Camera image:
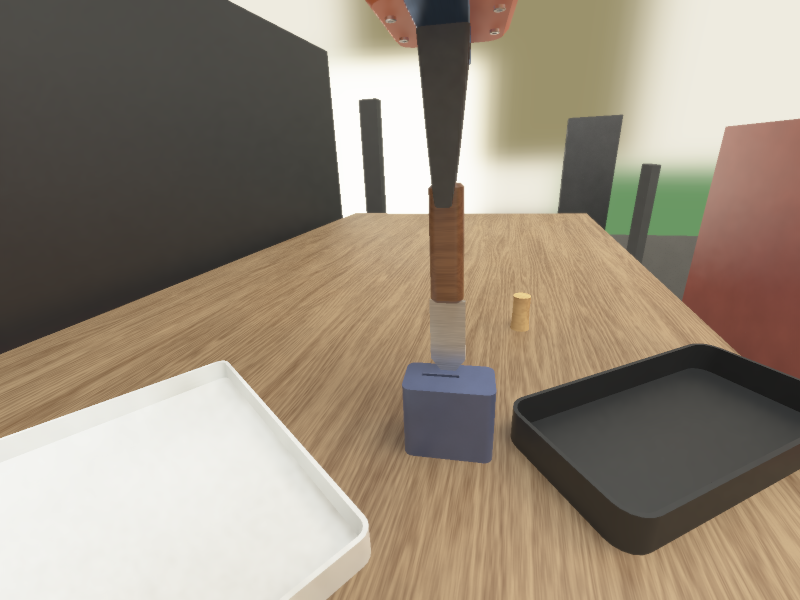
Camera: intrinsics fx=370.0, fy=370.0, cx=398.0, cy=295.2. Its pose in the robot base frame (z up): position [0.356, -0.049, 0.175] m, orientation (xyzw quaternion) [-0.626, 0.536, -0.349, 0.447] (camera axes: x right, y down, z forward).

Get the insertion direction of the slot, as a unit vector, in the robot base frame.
[0.00, 0.00, -1.00]

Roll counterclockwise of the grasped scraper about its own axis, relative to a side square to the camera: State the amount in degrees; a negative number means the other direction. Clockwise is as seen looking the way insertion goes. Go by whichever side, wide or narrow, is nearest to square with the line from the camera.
-7

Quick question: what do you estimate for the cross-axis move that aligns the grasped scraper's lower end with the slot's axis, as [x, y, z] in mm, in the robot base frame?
[-5.8, 4.2, 0.0]

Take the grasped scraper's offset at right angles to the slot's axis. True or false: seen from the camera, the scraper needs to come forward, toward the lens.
True

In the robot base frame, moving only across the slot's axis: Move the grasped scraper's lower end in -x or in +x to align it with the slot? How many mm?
5.8 mm -x

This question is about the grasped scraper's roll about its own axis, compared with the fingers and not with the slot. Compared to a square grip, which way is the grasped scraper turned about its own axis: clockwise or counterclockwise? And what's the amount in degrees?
3 deg clockwise

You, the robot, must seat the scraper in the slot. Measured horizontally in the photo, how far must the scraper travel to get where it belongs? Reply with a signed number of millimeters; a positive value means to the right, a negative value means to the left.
-4.5 mm

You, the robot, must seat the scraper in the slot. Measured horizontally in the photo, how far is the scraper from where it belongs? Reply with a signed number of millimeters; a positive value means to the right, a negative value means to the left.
+4.5 mm

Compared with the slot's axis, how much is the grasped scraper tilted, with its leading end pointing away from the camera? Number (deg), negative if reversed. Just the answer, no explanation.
-2

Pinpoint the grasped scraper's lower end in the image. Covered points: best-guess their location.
x=448, y=370

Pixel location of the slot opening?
x=440, y=375

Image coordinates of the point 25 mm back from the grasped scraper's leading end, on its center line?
x=447, y=333

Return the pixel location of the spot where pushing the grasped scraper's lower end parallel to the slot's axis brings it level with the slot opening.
x=448, y=370
